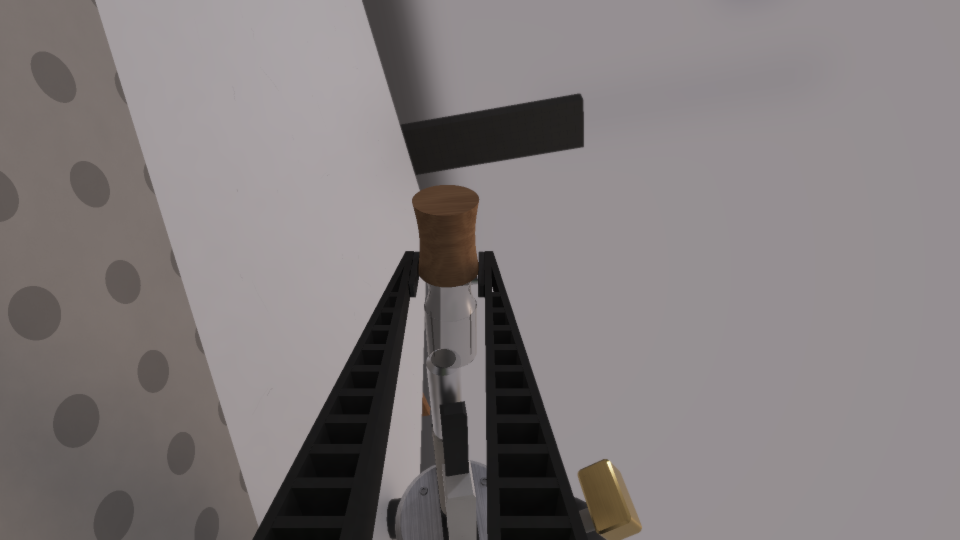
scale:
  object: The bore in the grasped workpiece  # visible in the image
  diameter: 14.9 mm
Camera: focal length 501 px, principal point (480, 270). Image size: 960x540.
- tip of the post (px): (443, 358)
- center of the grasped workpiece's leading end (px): (452, 351)
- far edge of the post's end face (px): (442, 348)
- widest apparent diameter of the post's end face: 25 px
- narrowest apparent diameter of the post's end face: 19 px
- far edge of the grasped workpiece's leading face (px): (451, 334)
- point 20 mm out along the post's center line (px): (440, 322)
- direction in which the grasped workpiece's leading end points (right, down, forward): [0.00, 0.82, 0.57]
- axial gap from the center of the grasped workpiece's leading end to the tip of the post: 3 mm
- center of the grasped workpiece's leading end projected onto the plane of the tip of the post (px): (452, 356)

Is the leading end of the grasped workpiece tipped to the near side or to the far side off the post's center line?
near side

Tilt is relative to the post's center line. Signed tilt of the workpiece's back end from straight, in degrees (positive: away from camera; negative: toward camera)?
+5°
